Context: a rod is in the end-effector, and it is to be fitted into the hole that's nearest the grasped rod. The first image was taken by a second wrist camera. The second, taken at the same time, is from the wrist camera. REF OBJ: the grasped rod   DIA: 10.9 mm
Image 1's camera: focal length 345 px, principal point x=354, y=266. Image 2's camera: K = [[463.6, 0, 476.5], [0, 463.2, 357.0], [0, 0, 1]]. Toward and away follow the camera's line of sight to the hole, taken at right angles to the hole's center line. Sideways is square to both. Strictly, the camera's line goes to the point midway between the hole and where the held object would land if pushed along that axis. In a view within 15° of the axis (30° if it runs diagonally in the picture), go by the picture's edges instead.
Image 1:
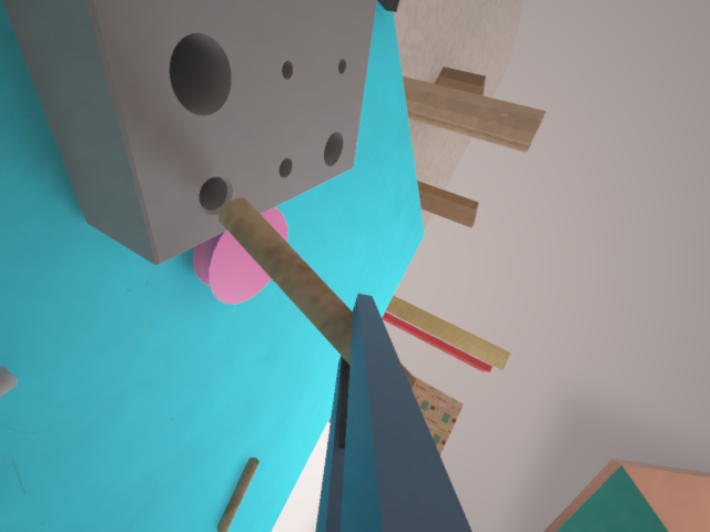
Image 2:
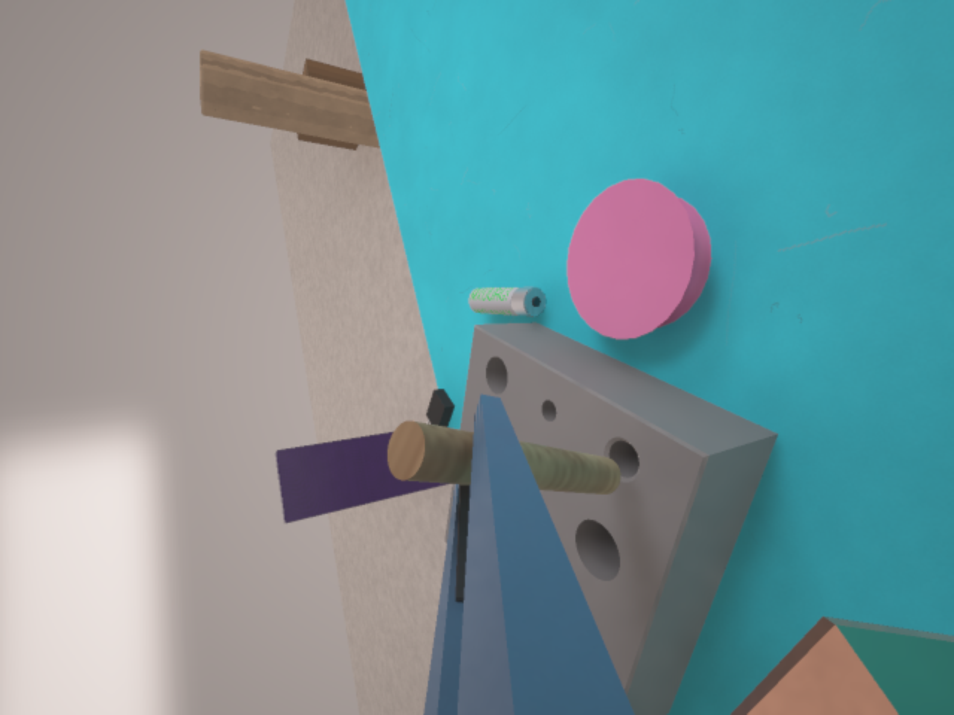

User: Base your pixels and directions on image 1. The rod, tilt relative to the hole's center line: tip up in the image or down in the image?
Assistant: up
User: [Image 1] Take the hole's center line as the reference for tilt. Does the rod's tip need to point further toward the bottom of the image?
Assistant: Yes
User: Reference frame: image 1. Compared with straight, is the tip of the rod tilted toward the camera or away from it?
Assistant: The tip is tilted 9.0° toward the camera.
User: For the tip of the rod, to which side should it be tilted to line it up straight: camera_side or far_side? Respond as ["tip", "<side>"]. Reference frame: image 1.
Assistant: ["tip", "far_side"]
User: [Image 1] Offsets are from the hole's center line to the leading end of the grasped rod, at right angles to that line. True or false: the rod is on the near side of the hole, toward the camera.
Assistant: True
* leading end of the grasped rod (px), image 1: x=233, y=210
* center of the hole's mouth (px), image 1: x=216, y=195
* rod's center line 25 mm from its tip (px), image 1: x=285, y=267
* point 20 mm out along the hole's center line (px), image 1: x=261, y=216
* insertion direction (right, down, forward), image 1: [-0.85, -0.40, 0.34]
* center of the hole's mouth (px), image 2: x=621, y=459
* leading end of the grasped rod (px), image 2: x=603, y=475
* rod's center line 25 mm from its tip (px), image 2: x=556, y=469
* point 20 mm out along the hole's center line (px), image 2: x=575, y=472
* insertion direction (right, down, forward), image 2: [0.84, -0.06, 0.54]
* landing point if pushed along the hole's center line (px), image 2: x=630, y=467
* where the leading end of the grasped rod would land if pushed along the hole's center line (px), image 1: x=206, y=197
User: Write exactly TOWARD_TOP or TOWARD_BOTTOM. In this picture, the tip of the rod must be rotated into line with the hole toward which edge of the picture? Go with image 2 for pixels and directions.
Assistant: TOWARD_TOP
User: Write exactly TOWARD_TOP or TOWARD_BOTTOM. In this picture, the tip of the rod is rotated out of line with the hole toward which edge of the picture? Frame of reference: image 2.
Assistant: TOWARD_BOTTOM
